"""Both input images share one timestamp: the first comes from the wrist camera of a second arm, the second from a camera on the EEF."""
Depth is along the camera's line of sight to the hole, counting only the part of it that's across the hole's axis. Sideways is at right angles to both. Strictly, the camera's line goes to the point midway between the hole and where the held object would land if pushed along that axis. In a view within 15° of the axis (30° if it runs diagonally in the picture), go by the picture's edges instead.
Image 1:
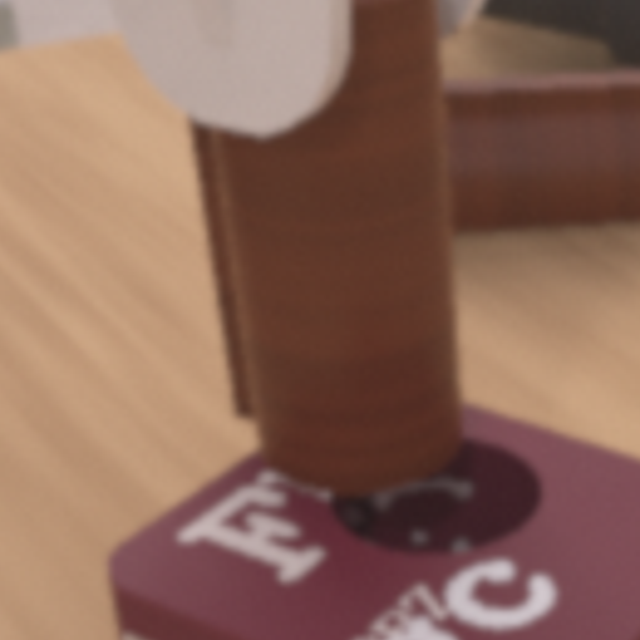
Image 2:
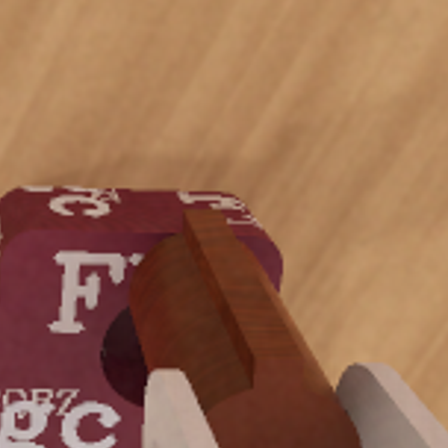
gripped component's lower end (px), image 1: (362, 435)
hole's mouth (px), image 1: (437, 492)
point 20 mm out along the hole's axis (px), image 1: (430, 323)
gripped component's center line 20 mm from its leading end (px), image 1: (345, 271)
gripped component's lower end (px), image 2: (196, 292)
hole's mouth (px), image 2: (167, 352)
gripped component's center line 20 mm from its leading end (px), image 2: (220, 348)
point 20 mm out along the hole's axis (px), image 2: (193, 413)
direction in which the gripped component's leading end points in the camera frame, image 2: [0.04, -0.39, 0.92]
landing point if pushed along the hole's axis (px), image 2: (194, 288)
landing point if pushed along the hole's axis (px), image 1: (363, 447)
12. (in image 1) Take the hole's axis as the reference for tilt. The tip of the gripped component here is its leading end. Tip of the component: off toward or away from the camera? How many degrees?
Away, 2°
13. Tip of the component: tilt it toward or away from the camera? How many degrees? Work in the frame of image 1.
Toward, 2°
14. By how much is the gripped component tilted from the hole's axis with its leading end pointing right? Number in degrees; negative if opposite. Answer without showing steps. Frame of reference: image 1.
2
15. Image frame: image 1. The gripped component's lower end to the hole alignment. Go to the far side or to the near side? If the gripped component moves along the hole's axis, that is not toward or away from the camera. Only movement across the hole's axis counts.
near side
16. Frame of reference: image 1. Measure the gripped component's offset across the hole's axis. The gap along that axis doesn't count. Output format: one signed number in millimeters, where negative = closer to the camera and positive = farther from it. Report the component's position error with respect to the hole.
10
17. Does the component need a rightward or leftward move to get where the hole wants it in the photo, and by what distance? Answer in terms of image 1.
Rightward, 7 mm
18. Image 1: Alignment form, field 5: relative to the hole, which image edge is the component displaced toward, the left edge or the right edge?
Left edge
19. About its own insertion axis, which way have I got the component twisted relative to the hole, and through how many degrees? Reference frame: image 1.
Counterclockwise, through 4 degrees.
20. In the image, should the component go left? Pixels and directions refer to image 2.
Yes
